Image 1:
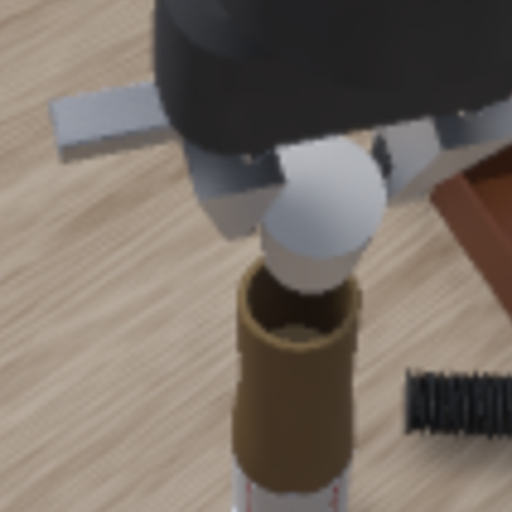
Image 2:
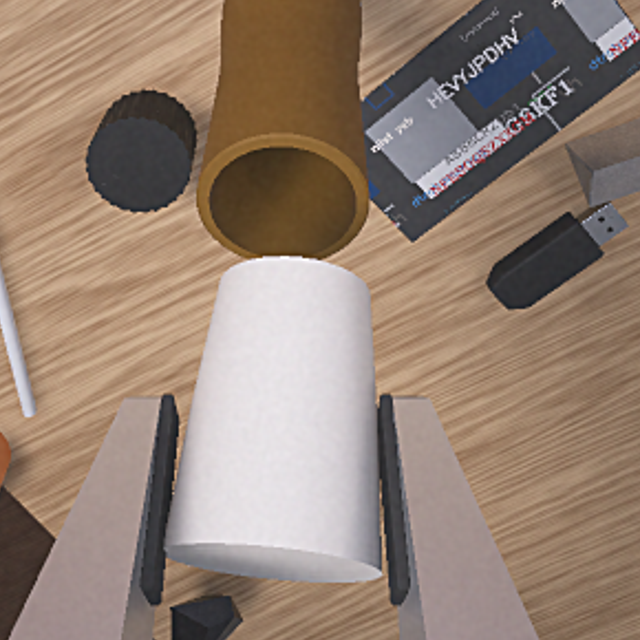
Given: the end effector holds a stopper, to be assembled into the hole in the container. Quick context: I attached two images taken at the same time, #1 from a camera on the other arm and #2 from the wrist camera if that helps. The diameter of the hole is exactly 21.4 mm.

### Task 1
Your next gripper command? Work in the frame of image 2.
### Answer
Tilt the stopper's back end 3° to the right and 17° nearer to the camera, pivoting on its leading end. Move the stopper 0.20 cm to the left and 0.06 cm further from the camera. Then guide it straight in.
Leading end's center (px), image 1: (311, 244)
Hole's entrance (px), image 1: (299, 296)
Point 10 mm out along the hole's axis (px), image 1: (300, 269)
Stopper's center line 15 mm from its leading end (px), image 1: (315, 221)
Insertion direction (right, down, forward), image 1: [-0.02, 0.53, 0.85]
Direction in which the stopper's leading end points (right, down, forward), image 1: [-0.04, 0.25, 0.97]
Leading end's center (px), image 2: (294, 292)
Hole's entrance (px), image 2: (282, 205)
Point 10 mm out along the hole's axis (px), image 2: (280, 255)
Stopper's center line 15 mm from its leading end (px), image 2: (283, 414)
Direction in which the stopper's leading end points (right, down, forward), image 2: [0.09, -0.79, 0.60]
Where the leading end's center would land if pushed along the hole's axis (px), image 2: (296, 203)
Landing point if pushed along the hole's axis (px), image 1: (308, 291)
